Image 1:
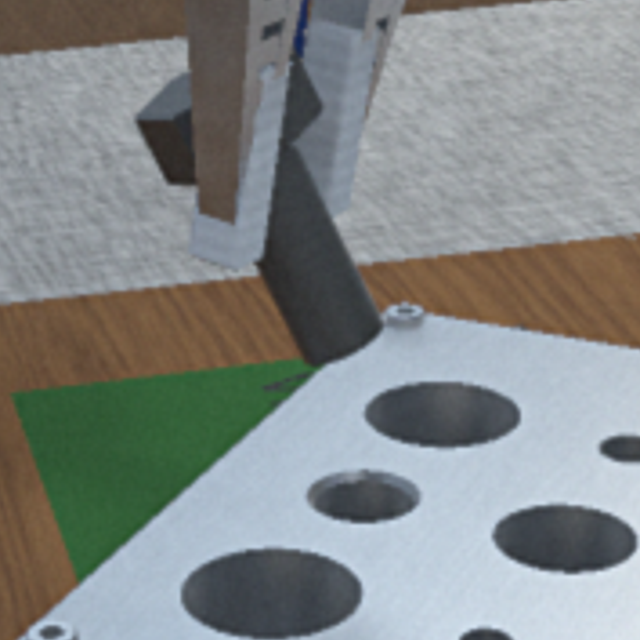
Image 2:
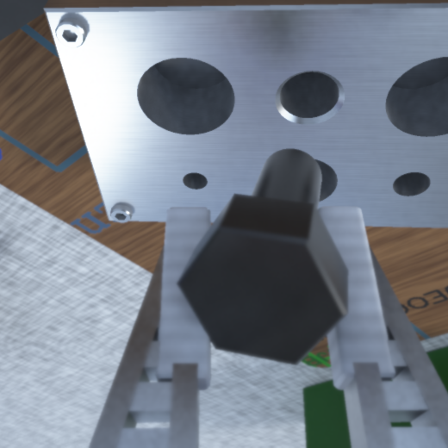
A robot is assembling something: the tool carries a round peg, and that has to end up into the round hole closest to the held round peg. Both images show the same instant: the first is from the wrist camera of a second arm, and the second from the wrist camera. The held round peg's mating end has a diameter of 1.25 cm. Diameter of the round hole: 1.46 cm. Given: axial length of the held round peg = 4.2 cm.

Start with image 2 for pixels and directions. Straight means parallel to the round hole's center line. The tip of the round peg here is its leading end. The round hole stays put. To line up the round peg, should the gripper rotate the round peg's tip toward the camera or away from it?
Rotate the tip 24.2° toward the camera.
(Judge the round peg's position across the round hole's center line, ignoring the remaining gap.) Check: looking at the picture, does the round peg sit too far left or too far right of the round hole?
Too far left
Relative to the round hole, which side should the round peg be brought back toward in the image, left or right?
Right
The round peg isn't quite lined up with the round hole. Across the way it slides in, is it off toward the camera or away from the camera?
toward
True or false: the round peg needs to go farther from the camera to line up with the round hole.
True
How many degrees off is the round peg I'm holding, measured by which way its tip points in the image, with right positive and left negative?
6.6°
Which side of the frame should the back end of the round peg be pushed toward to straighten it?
Right
